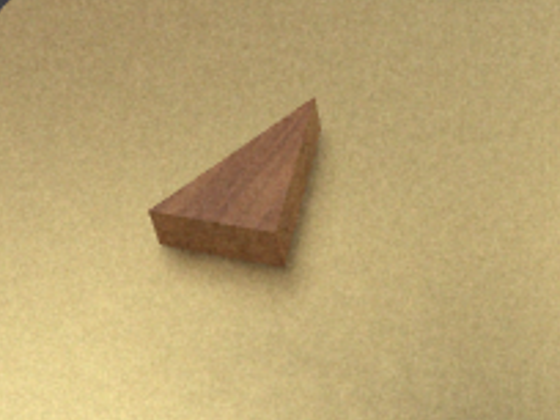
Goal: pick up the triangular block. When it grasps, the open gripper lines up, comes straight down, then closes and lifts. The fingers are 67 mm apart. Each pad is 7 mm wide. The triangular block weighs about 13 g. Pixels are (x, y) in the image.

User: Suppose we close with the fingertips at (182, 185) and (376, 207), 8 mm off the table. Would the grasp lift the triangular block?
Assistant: Yes
